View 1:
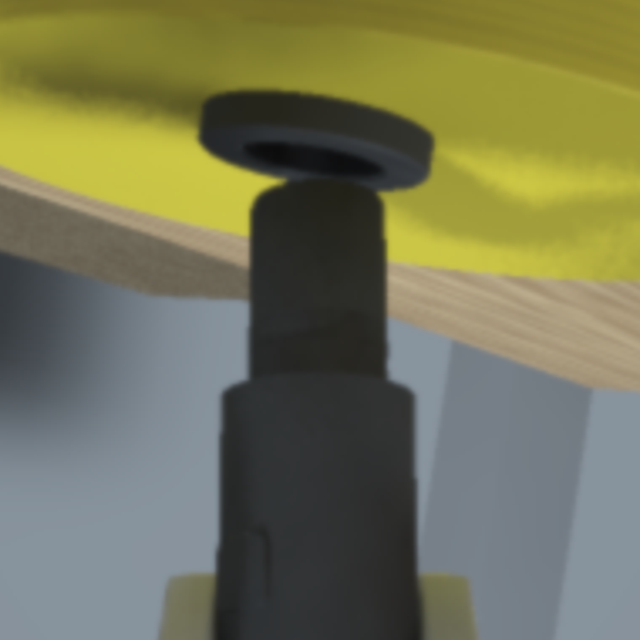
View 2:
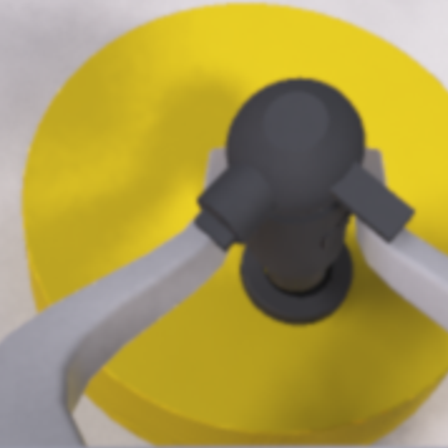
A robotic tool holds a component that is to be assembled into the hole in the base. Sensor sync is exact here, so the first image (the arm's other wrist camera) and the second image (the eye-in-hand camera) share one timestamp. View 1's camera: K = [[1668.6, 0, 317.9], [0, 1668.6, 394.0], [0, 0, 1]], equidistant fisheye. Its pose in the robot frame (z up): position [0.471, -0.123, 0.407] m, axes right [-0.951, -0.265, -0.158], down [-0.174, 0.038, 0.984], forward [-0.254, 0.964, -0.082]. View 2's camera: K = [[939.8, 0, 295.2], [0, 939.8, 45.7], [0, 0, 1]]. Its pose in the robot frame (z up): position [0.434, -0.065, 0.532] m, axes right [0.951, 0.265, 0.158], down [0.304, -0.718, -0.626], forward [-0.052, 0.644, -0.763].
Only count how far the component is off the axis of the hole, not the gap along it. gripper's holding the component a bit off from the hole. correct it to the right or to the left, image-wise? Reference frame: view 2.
to the right
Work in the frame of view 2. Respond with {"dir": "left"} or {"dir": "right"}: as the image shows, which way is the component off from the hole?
{"dir": "left"}
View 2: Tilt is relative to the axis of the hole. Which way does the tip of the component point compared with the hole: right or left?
Right
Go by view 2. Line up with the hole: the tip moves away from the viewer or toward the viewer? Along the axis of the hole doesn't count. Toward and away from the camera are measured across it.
away
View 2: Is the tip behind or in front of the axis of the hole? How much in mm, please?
1.4 mm in front
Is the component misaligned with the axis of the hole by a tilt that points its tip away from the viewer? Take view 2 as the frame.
yes
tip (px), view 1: (318, 203)
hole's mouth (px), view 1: (312, 162)
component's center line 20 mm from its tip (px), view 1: (318, 424)
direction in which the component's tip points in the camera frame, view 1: [0.00, -0.97, 0.26]
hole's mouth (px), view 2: (298, 263)
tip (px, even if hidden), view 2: (295, 258)
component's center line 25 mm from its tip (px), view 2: (295, 212)
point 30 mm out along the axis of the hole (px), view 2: (328, 178)
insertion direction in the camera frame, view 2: [-0.16, 0.63, 0.76]
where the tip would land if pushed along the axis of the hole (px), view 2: (292, 268)
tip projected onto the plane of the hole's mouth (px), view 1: (324, 161)
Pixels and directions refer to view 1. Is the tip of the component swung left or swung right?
It's swung left.
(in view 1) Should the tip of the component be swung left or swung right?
It should be swung right.
